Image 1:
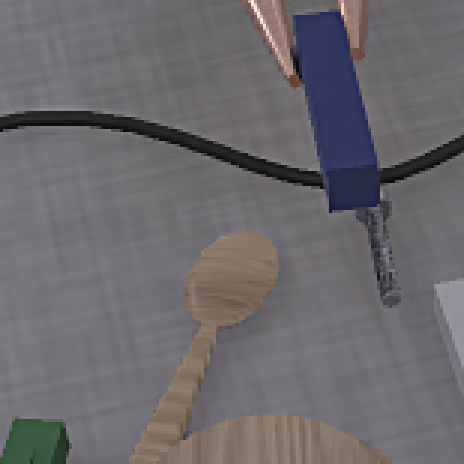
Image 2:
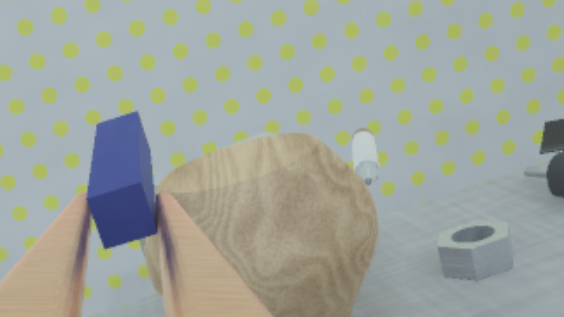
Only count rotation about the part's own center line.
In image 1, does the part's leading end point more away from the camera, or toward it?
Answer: toward
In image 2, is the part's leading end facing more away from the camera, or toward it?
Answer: away
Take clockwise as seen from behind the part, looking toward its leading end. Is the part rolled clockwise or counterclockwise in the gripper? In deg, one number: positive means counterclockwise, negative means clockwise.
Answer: 19
